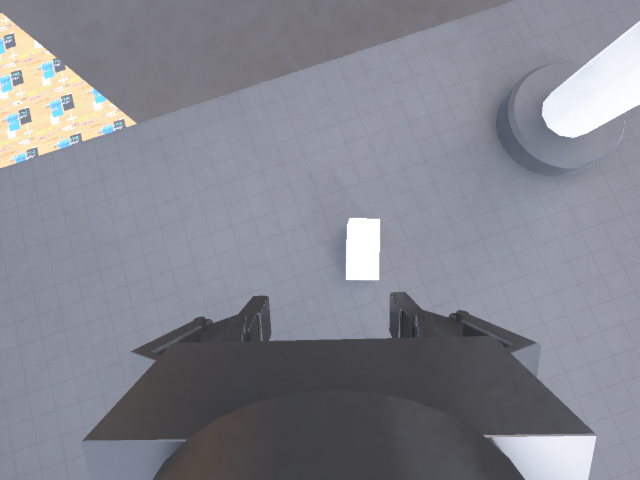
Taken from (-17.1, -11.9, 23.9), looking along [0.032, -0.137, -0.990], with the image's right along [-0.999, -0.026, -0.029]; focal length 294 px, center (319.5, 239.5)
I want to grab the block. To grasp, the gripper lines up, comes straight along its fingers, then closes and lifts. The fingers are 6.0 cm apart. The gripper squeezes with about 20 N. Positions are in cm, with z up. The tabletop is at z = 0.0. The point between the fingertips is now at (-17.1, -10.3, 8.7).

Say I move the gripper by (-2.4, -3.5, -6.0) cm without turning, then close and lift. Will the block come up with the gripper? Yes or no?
Yes
